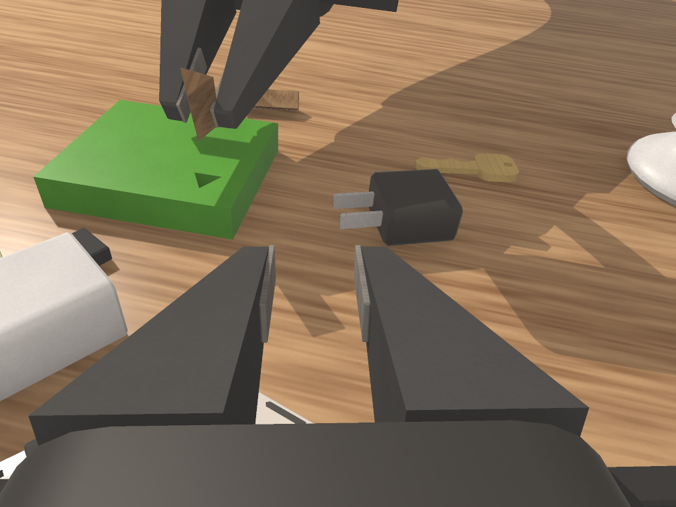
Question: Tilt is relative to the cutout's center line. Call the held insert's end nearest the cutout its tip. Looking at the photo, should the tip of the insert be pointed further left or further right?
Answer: It should be pointed further left.
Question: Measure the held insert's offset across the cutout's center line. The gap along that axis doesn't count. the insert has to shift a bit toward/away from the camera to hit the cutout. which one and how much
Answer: toward, 4 mm
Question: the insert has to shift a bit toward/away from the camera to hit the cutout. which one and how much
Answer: toward, 4 mm
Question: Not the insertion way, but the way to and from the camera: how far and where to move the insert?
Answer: 4 mm closer to the camera
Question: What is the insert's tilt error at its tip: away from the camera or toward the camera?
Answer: The tip is off by 32° away from the camera.
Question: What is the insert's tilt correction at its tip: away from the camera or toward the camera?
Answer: The tip needs 32° toward the camera.
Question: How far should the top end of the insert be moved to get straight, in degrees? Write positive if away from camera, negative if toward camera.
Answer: +32°
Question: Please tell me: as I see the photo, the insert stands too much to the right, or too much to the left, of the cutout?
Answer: Too much to the right
